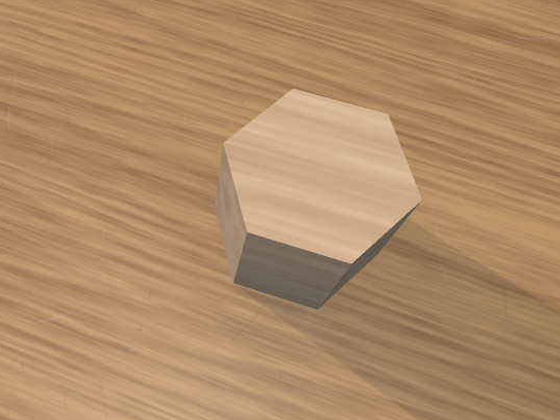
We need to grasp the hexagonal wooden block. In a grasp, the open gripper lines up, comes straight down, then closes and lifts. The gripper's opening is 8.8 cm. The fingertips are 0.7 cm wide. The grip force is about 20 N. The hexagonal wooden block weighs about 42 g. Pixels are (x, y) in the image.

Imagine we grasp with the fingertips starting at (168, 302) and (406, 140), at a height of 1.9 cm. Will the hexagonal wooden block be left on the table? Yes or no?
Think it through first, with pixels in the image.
Way in: clear.
The fingers overlap it by 2.0 cm from their tips.
Width at the pads: 5.0 cm
Once gripped, the pads press on it about 10° from head-on.
Weight: about 42 g
Center of mass: (305, 203), 0.1 cm horizontally from the middle of where it's gripped
The pads can hold that.
Answer: No
